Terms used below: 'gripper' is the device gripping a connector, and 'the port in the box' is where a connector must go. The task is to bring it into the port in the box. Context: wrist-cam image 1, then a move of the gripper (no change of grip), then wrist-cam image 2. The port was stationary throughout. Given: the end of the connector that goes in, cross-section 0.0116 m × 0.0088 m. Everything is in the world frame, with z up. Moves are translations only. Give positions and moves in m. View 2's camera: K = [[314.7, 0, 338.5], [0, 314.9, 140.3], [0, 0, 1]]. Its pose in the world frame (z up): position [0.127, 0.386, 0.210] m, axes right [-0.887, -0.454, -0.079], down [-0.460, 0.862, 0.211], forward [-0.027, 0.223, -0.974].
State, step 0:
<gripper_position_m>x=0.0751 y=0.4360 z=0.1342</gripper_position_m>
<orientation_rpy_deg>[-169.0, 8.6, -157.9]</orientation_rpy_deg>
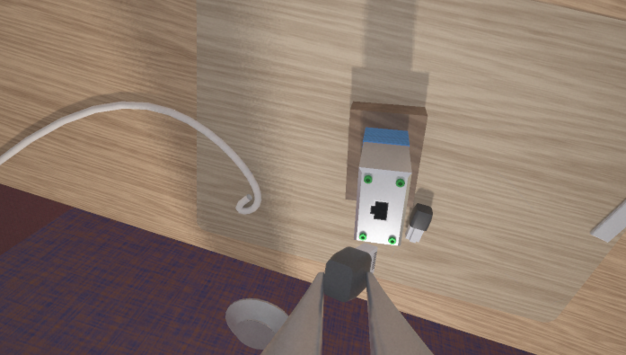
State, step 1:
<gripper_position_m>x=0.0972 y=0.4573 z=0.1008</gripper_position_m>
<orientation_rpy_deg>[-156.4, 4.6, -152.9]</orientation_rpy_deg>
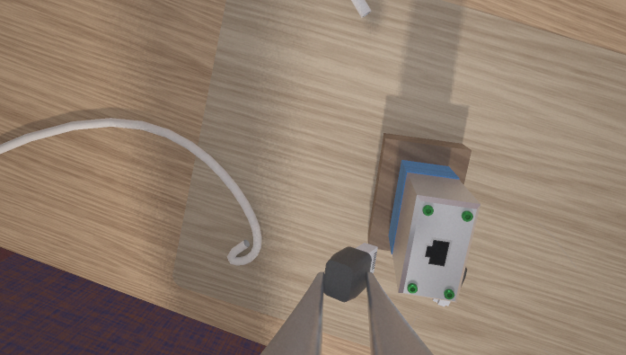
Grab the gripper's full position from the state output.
x=0.0972 y=0.4573 z=0.1008
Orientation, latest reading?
[-156.4, 4.6, -152.9]
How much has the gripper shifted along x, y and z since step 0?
x=0.0221 y=0.0213 z=-0.0334
